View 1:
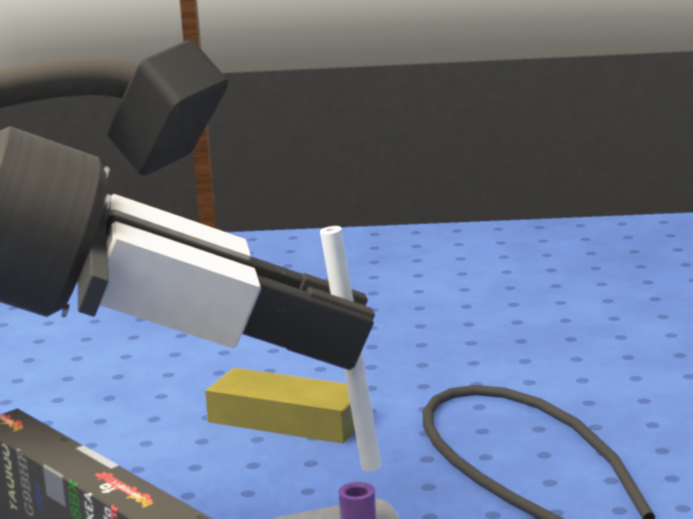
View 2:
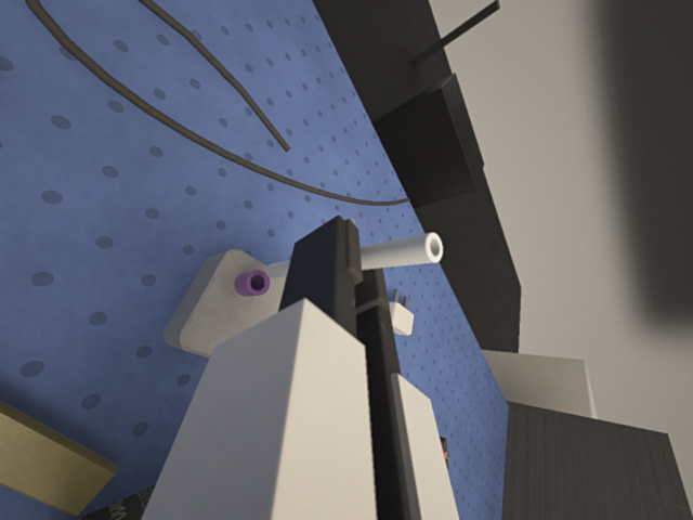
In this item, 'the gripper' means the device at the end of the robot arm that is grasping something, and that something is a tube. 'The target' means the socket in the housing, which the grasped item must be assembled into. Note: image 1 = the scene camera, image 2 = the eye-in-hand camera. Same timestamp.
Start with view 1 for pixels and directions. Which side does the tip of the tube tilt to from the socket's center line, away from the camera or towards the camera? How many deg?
3 degrees towards

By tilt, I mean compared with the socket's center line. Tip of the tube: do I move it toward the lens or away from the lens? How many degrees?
Away from the lens, 3°

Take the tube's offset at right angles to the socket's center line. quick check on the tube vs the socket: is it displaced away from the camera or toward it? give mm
away from the camera, 1 mm

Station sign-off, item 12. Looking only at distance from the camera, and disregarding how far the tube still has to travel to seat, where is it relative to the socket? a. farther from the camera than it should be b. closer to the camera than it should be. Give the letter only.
a

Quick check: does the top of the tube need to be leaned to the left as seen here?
No.

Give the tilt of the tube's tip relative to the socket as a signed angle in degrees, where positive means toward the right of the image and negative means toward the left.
+6°
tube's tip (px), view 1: (371, 466)
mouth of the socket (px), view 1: (356, 490)
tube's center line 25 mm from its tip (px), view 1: (360, 404)
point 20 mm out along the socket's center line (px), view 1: (353, 442)
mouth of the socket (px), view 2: (258, 282)
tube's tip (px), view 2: (272, 271)
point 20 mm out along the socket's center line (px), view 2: (279, 279)
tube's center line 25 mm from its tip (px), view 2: (297, 267)
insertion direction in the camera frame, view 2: [-0.73, 0.13, 0.67]
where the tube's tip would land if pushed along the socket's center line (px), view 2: (263, 272)
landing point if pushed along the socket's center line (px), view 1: (372, 487)

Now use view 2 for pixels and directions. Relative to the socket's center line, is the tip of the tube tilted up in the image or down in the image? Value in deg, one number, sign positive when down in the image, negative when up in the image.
-1
